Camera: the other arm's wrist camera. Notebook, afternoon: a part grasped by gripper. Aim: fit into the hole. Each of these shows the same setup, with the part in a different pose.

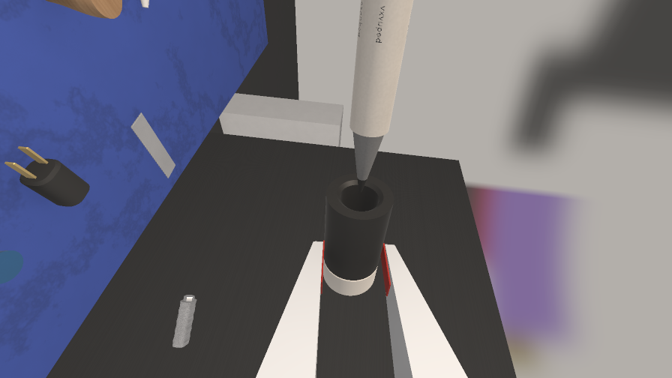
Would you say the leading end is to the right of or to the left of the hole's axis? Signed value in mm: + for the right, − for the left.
-0.1
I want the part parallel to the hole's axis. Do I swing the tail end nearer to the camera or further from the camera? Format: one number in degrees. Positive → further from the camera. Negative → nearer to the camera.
0
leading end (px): x=360, y=191
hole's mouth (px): x=360, y=194

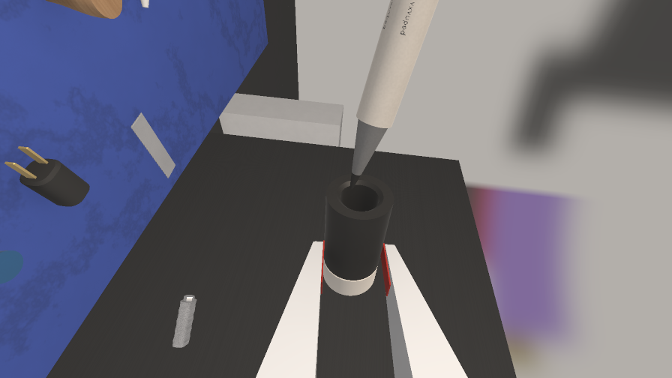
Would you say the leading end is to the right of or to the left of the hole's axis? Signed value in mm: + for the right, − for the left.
-3.8
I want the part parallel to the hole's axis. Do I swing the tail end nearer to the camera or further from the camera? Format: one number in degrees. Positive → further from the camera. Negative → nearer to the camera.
-11
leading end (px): x=351, y=188
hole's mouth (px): x=360, y=194

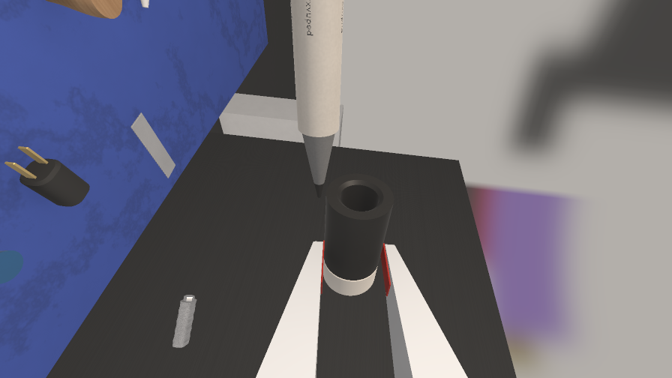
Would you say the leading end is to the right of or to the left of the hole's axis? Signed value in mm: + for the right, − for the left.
-16.1
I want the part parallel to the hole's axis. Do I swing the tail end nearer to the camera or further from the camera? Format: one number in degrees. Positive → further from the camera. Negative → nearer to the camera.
-3
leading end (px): x=319, y=196
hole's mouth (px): x=360, y=194

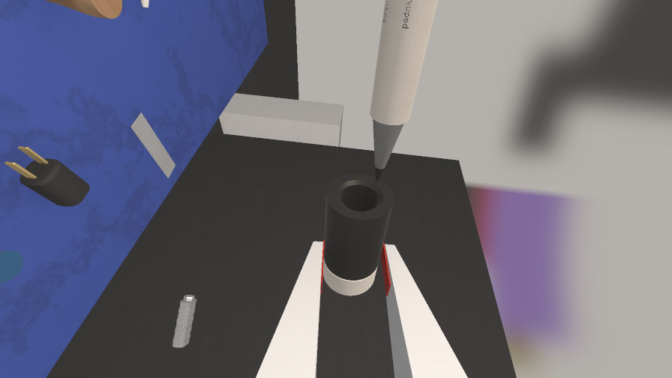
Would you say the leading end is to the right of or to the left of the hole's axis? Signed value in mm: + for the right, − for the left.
5.9
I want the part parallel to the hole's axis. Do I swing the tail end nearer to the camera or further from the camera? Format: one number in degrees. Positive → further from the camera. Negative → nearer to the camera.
2
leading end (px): x=377, y=179
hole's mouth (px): x=360, y=194
